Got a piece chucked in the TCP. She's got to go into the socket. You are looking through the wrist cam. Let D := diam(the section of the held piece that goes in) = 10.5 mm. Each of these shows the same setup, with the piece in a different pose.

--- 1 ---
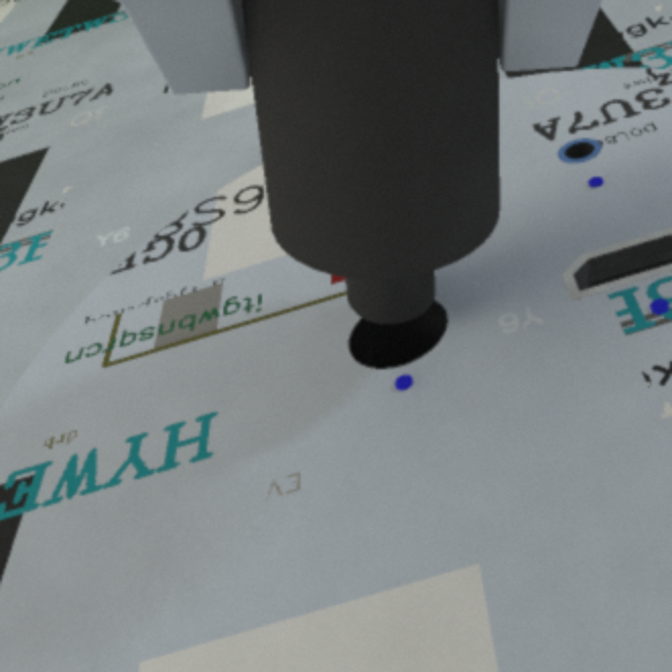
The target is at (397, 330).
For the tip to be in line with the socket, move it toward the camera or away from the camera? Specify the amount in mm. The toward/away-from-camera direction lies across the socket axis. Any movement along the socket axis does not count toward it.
toward, 3.3 mm
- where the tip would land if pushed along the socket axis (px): (397, 311)
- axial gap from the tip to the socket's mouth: 2.4 mm

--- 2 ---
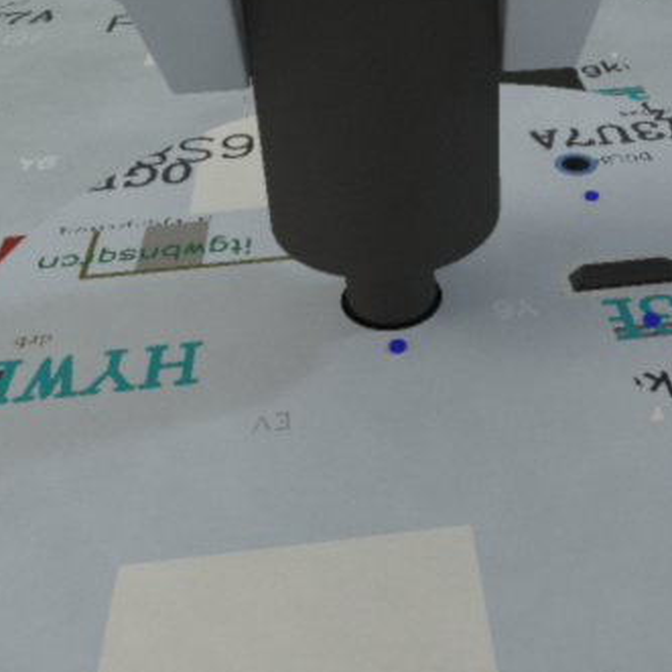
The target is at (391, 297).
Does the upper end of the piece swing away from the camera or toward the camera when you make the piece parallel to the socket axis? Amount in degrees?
0 deg
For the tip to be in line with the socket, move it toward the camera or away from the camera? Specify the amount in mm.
0.0 mm
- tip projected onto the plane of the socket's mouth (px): (391, 297)
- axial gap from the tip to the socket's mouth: 0.1 mm

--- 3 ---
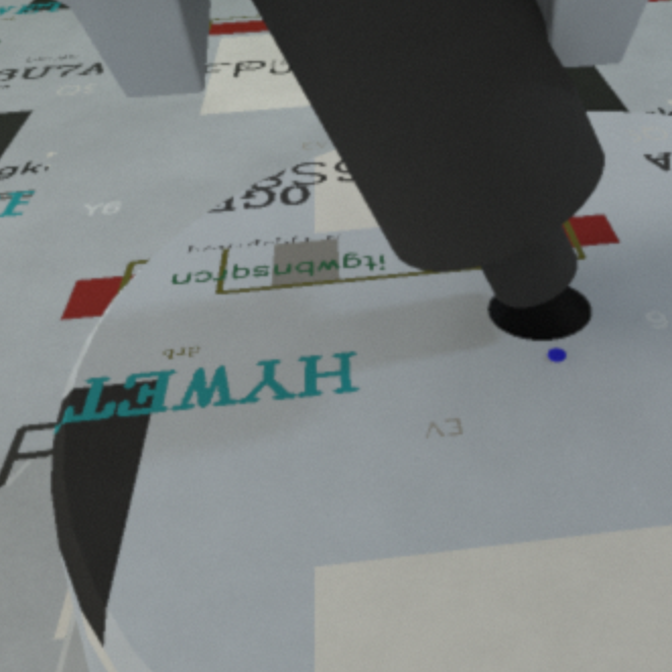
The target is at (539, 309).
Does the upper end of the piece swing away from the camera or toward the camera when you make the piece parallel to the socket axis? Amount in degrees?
away, 4 deg
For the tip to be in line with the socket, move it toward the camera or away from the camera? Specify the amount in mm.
toward, 0.4 mm
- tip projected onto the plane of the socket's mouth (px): (536, 306)
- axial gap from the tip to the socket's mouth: 4.0 mm

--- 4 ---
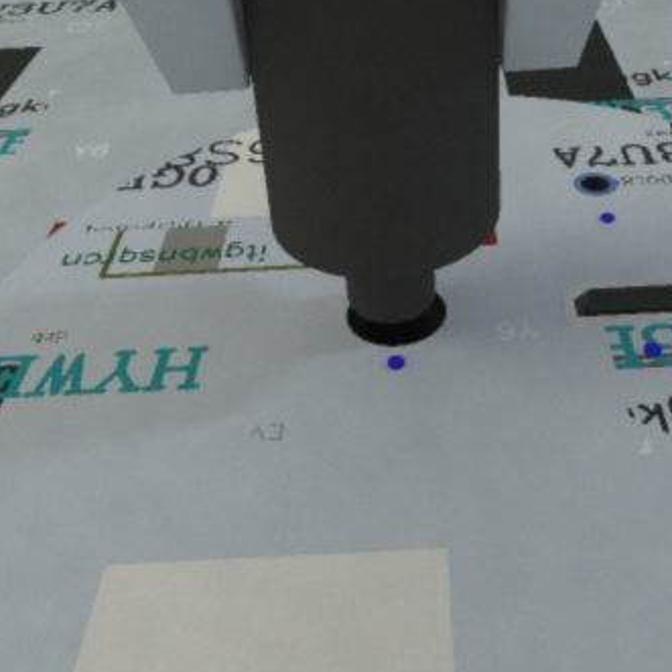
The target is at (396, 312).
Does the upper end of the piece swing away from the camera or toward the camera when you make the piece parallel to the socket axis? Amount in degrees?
0 deg
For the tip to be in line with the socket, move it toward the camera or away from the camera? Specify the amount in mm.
away, 0.2 mm
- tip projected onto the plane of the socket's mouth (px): (393, 313)
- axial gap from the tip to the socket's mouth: 2.7 mm

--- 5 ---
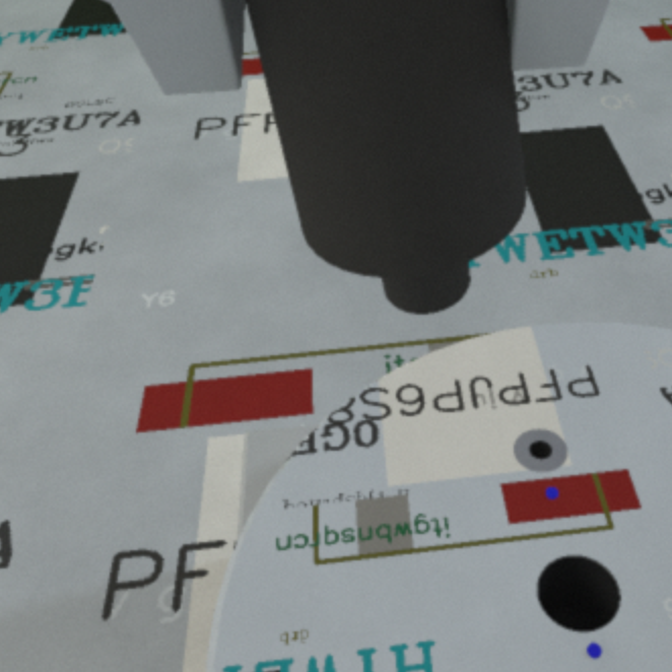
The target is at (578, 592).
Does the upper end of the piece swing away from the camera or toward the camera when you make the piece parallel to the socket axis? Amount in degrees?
away, 1 deg
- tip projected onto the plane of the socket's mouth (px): (442, 588)
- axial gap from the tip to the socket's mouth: 56.7 mm

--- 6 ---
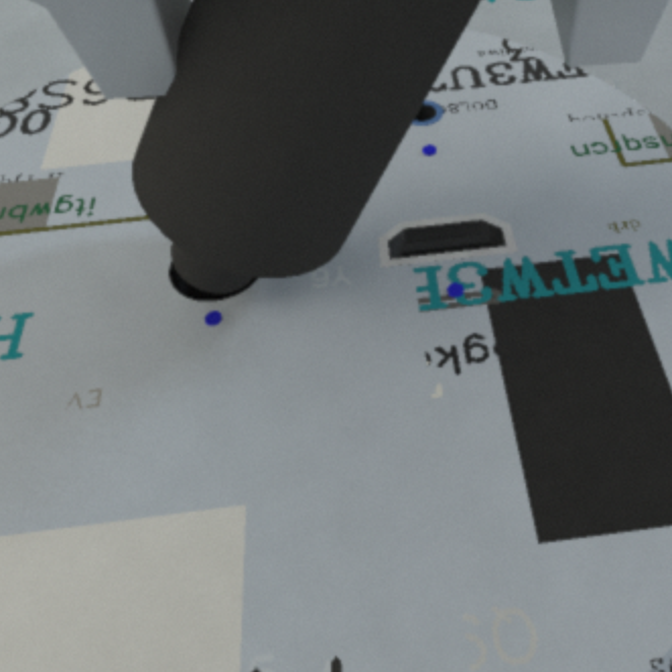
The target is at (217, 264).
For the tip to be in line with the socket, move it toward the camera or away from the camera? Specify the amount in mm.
away, 2.4 mm
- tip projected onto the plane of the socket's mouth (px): (216, 279)
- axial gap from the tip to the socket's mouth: 3.2 mm

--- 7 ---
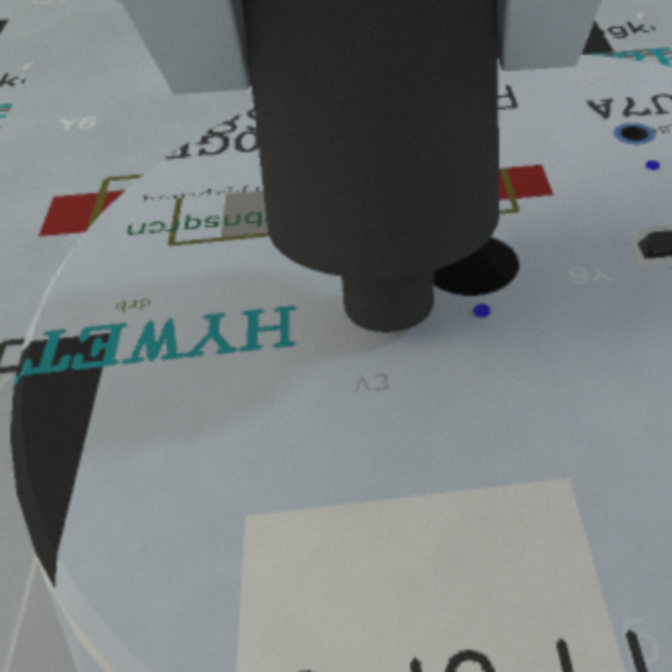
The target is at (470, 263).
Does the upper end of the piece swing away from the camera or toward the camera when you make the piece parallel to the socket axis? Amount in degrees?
toward, 7 deg
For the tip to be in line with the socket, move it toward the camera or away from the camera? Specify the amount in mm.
away, 8.6 mm
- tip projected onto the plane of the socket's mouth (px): (390, 314)
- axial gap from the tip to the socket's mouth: 1.3 mm

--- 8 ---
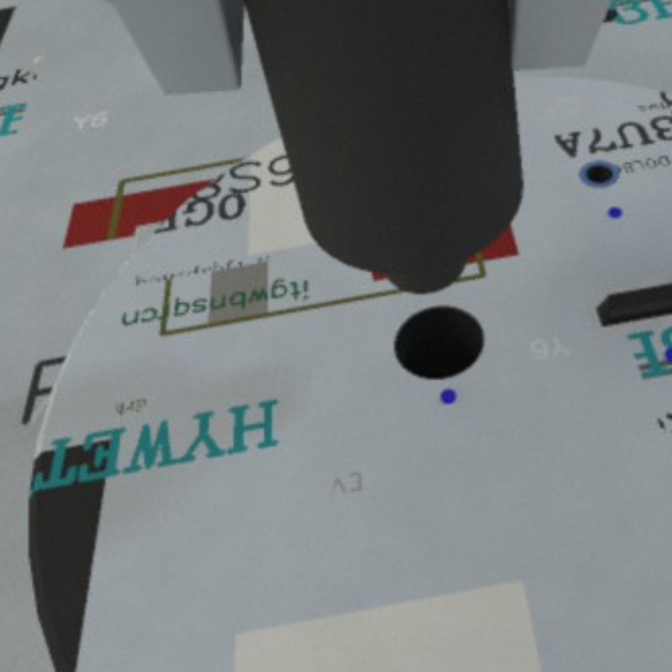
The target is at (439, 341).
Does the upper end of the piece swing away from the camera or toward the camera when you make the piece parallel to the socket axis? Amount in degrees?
0 deg
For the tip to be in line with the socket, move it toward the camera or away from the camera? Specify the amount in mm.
toward, 0.2 mm
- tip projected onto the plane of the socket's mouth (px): (439, 340)
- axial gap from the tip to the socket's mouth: 14.8 mm
